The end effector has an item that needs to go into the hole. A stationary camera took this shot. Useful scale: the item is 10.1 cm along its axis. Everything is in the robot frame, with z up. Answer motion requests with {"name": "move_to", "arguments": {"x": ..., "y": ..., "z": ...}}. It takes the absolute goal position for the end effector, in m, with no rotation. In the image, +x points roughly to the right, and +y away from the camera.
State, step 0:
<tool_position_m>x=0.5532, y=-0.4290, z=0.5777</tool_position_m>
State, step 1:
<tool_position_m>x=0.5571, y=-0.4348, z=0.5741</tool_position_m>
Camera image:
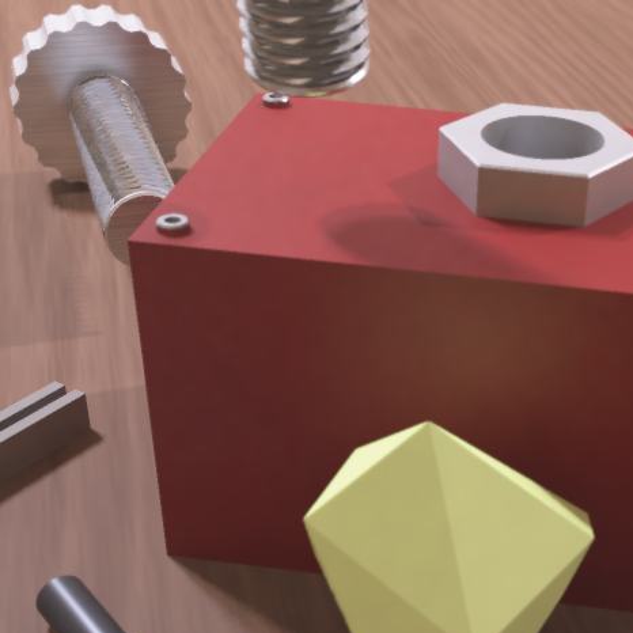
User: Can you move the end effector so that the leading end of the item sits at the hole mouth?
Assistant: {"name": "move_to", "arguments": {"x": 0.5961, "y": -0.4258, "z": 0.5614}}
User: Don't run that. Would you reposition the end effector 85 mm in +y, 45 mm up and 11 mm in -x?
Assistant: {"name": "move_to", "arguments": {"x": 0.5461, "y": -0.3498, "z": 0.6191}}
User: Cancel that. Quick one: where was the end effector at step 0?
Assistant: x=0.5532, y=-0.4290, z=0.5777
